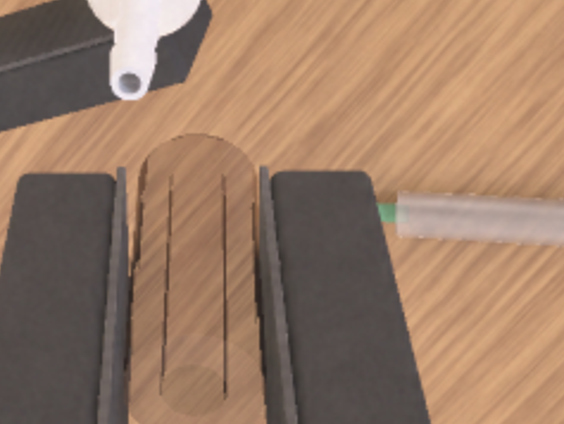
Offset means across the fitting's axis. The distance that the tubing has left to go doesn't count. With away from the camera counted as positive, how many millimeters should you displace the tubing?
-5 mm

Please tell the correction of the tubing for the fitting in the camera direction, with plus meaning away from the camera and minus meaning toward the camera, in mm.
-5 mm

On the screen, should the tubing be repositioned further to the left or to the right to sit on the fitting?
It should be repositioned further to the left.

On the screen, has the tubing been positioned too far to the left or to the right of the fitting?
It has been positioned too far to the right.

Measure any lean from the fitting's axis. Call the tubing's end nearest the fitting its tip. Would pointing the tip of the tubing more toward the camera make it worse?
Yes
